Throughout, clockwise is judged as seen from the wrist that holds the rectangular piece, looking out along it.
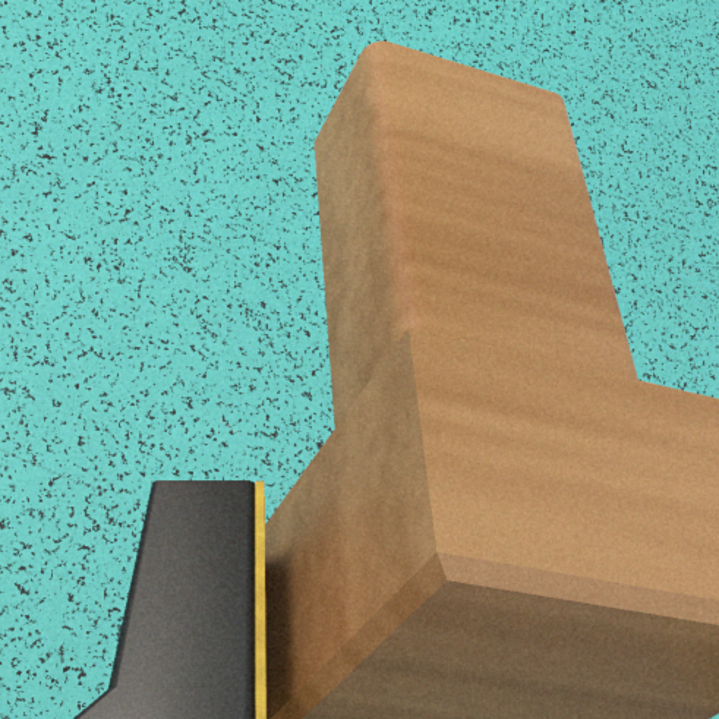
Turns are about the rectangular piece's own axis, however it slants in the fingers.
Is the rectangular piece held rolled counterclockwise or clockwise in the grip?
clockwise

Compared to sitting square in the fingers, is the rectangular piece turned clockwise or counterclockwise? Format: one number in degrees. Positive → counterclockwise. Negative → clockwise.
-20
